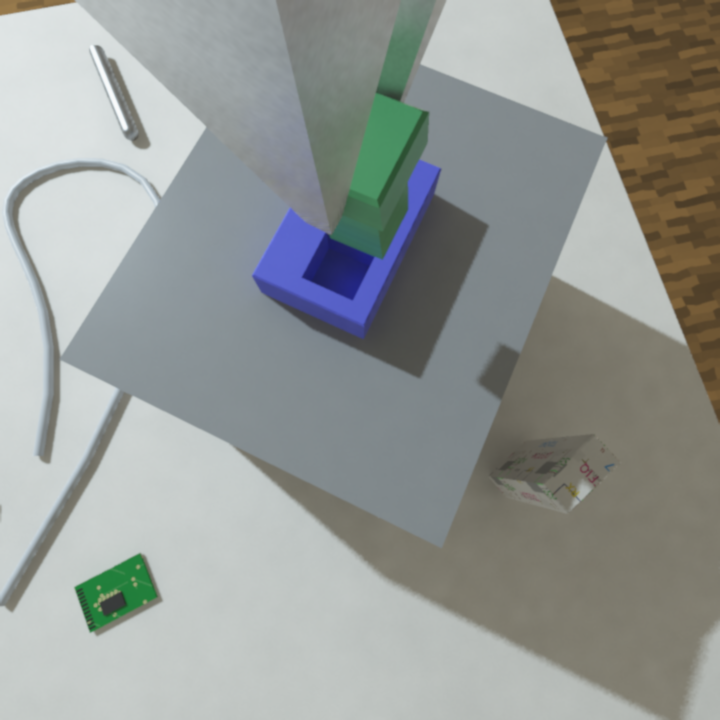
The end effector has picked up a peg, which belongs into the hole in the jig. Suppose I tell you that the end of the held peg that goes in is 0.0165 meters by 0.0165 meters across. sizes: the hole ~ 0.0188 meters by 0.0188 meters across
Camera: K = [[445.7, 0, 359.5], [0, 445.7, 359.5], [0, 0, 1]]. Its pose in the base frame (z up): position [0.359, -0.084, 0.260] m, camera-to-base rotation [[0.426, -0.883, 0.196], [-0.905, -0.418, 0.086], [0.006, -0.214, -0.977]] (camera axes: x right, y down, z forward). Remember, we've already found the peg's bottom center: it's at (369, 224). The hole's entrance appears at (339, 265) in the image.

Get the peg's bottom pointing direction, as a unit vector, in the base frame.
[0.08, -0.09, -0.99]

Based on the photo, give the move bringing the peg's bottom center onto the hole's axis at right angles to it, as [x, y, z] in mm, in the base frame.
[-5.8, 7.6, 0.0]

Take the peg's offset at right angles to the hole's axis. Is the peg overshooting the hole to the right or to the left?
right

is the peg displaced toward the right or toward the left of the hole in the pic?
toward the right

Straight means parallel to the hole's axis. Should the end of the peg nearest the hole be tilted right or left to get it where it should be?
left

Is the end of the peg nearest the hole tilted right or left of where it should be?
right

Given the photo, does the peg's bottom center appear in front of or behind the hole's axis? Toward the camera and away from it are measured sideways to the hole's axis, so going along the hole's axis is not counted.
behind

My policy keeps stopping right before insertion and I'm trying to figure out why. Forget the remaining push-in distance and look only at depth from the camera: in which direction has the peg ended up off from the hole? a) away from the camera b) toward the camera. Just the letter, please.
a

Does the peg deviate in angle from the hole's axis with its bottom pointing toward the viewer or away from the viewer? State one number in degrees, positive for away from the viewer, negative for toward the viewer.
+2

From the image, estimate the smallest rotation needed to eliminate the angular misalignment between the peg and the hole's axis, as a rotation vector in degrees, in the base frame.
[5, 5, 0]

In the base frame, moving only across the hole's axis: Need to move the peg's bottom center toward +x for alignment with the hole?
no

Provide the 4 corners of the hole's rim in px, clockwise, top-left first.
(326, 230), (377, 252), (352, 300), (301, 277)

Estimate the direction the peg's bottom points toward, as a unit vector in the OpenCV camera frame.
[0.11, 0.18, 0.98]

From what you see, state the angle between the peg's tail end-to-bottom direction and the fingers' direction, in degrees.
10 degrees

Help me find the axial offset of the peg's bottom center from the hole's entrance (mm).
22.8 mm

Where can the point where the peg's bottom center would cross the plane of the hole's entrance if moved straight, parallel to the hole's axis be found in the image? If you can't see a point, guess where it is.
(367, 259)

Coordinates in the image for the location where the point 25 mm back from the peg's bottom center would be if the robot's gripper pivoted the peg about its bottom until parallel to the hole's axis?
(372, 168)

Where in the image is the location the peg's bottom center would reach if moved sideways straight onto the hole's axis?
(336, 230)
